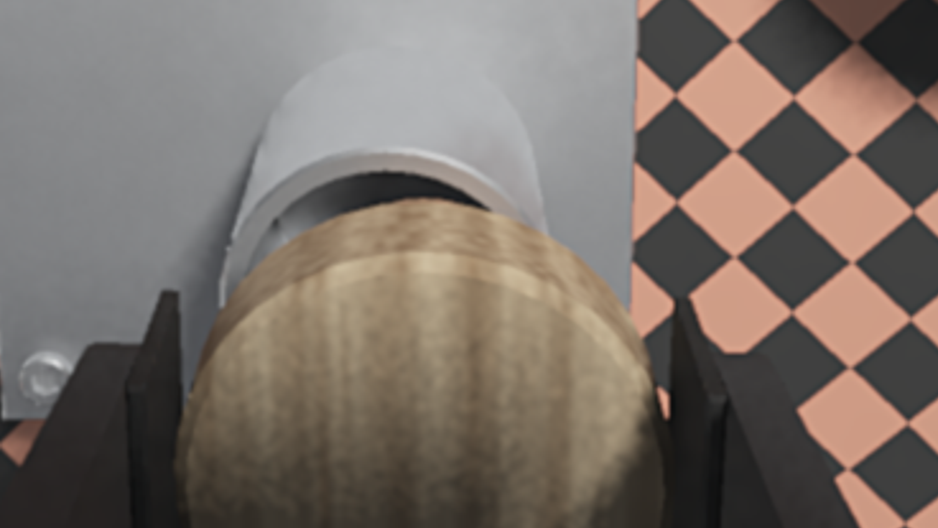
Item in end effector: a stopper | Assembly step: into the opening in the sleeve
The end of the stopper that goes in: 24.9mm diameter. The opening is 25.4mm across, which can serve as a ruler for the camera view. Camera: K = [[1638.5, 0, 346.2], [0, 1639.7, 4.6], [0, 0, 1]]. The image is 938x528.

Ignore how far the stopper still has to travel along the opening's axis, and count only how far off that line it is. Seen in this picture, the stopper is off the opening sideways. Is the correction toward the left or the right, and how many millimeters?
Toward the left, 3.1 mm
